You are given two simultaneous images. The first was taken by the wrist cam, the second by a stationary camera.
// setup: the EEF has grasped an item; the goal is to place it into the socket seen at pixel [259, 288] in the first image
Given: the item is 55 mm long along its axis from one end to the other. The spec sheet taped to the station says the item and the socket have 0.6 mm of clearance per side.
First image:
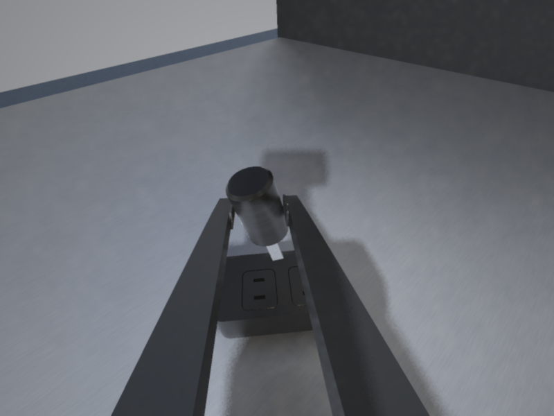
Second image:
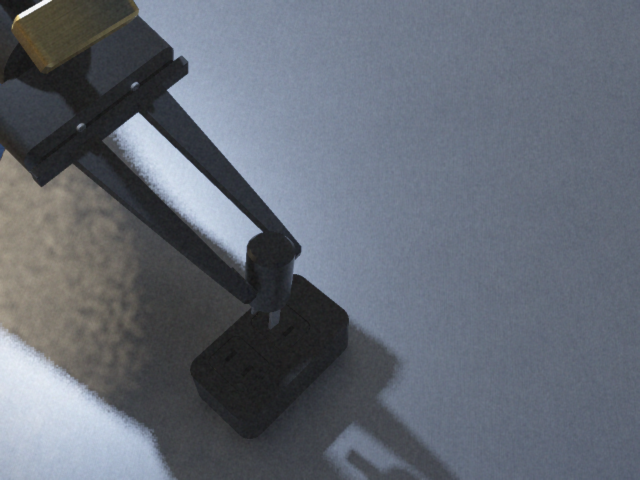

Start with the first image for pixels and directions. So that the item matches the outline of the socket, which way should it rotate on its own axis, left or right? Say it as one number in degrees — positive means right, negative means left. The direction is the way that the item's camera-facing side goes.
0
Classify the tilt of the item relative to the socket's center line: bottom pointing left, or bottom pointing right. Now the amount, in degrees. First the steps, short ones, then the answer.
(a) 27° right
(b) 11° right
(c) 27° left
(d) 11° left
Bottom at [277, 249]
50 mm back along its center line: [251, 189]
If it were straight, that would be at [272, 184]
The difference has a component of 21.5 px left
At about 2.17 px/mm, that's 21.5 / 2.17 = 9.9 mm
Its back end leans asin(9.9 / 50) = 11° that way, so its bottom points right
So: b
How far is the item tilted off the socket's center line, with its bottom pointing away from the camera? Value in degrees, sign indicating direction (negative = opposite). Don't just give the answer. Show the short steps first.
Bottom at [277, 249]
50 mm back along its center line: [251, 189]
If it were straight, that would be at [272, 184]
The difference has a component of 0.5 px toward the camera
At about 1.39 px/mm, that's 0.5 / 1.39 = 0.4 mm
Its back end leans asin(0.4 / 50) = 0° that way
So: 0
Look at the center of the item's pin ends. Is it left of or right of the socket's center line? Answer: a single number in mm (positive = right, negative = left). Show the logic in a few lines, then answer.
Bottom at [277, 249], socket at [259, 288]
Gap along the axis ≈ 34.1 mm
Pushed straight in, it lands at [279, 279]
Its miss has a component of 21.1 px right
Scale that way ≈ 1.47 px/mm
Offset = 21.1 / 1.47 = 14.4 mm
So: +14.4
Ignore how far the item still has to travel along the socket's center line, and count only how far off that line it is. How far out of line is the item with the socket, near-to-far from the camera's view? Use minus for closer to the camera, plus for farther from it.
+4.7 mm
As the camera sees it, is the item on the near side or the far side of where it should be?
the far side
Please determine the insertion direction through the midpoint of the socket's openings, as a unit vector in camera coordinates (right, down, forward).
[0.04, 0.71, 0.70]
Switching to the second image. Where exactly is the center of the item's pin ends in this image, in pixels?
[264, 318]
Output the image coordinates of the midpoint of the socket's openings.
[280, 324]
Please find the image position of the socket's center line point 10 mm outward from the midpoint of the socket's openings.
[279, 316]
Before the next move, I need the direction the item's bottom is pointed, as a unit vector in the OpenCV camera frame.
[-0.10, 0.67, 0.74]
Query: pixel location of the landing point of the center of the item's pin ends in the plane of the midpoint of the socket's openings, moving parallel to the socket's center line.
[269, 346]
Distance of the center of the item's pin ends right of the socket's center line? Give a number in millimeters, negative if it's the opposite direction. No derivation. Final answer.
-7.8
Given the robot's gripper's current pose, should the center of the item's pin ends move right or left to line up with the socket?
right
